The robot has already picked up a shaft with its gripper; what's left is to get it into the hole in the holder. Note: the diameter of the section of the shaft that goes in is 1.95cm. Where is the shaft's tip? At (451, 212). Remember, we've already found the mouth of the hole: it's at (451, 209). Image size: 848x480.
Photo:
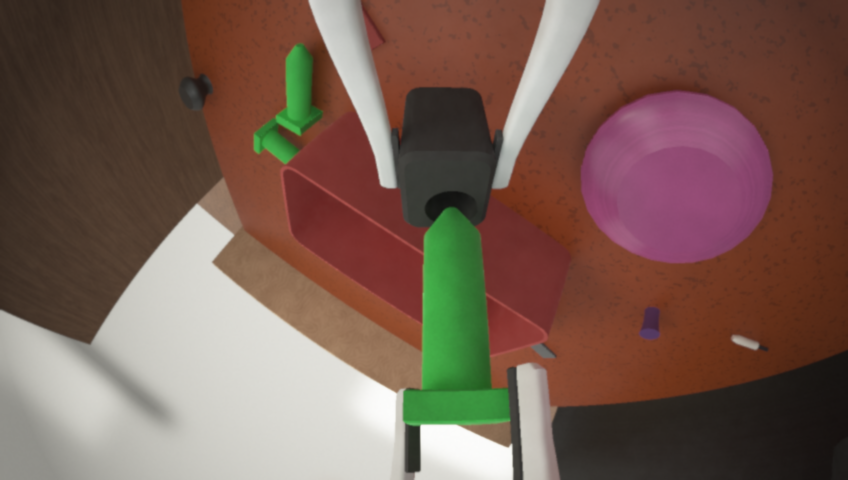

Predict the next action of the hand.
It's lined up and straight, so slide it straight in.
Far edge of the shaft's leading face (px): (451, 217)
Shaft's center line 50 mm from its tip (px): (456, 347)
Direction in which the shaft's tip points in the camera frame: [0.00, -0.84, 0.54]
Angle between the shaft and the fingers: 0°
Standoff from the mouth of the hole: 1.6 mm
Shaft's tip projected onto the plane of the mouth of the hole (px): (451, 209)
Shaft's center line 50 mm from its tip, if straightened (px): (457, 347)
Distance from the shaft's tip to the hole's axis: 0.1 mm
